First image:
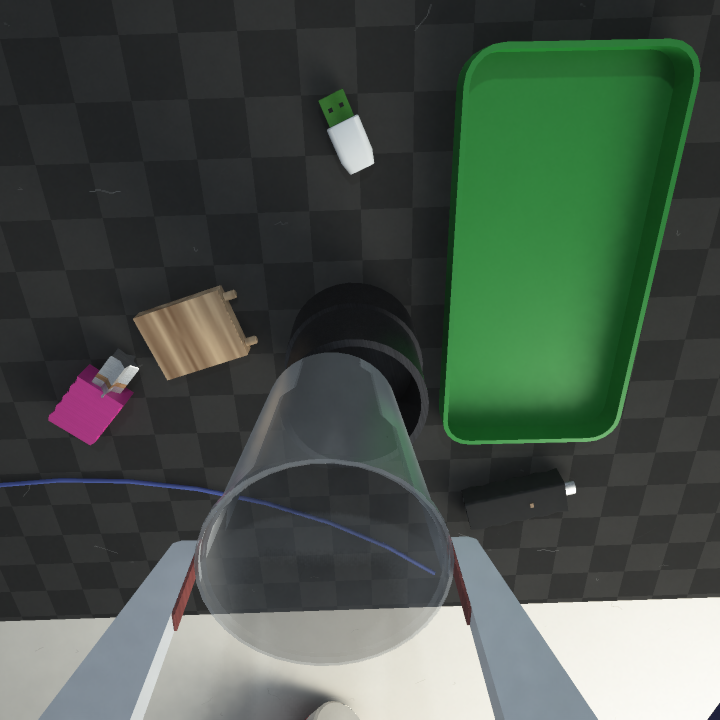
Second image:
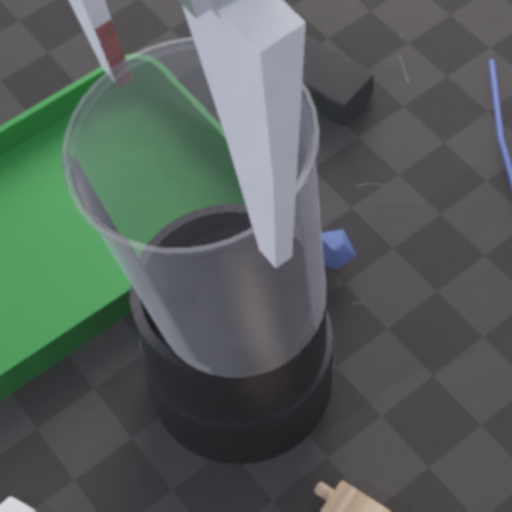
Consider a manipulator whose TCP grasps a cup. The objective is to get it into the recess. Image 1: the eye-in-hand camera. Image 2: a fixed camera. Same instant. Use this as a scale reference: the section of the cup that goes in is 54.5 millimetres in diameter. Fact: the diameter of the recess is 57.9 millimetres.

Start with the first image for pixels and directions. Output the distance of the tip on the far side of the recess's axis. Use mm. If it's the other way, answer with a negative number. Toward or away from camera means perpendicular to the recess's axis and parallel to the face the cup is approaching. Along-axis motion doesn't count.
-0.5

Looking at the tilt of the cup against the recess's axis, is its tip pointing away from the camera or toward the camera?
away

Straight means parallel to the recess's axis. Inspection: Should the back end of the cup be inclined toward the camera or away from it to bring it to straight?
The back end should be inclined 5.3° away from the camera.

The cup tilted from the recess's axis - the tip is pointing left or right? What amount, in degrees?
left, 0.7°

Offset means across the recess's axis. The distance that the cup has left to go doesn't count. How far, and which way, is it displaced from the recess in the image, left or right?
9.3 mm left

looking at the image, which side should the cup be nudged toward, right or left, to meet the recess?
right

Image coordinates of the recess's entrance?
[354, 407]

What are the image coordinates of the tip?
[332, 413]

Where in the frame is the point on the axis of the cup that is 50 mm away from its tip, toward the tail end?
[329, 480]

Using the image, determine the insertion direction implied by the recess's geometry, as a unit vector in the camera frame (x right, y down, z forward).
[-0.01, -0.44, 0.90]

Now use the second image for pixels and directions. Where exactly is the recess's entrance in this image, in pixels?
[227, 285]

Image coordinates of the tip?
[241, 298]

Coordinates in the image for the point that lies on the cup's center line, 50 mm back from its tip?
[215, 219]

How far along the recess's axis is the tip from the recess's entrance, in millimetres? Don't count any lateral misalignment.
5.8 mm

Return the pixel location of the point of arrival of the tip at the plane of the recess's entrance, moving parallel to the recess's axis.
[242, 306]

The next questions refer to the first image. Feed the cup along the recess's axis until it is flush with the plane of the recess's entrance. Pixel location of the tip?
[332, 406]
